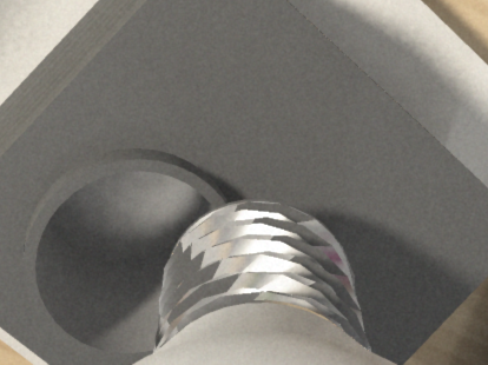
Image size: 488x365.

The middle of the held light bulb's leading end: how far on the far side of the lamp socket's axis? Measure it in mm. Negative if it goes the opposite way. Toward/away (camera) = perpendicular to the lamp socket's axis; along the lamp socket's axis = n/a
5.4
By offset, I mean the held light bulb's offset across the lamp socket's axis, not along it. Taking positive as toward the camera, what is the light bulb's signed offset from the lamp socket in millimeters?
-5.4 mm
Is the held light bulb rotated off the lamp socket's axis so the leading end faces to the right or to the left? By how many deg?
right, 10.2°
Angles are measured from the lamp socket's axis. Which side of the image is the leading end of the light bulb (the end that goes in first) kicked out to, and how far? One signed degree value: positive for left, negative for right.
-10.2°
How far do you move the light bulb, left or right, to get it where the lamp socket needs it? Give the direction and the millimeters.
15.7 mm left
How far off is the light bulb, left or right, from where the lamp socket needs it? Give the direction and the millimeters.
15.7 mm right
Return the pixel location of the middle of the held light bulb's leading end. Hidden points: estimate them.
[258, 282]
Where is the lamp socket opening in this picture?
[133, 263]
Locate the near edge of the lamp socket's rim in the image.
[109, 175]
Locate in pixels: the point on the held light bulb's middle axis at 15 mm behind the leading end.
[260, 349]
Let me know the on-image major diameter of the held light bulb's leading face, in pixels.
174 px
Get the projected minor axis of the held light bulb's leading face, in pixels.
158 px
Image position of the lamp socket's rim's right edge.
[227, 236]
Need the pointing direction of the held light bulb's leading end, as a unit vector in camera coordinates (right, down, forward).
[0.05, -0.18, 0.98]
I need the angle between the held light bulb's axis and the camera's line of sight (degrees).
30.6°
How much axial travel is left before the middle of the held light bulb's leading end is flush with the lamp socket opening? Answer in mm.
4.2 mm
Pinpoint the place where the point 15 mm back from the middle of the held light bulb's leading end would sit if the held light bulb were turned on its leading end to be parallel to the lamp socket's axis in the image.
[282, 346]
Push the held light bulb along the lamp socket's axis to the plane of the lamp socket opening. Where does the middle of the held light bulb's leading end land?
[252, 266]
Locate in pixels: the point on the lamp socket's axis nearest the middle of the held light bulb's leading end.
[136, 279]
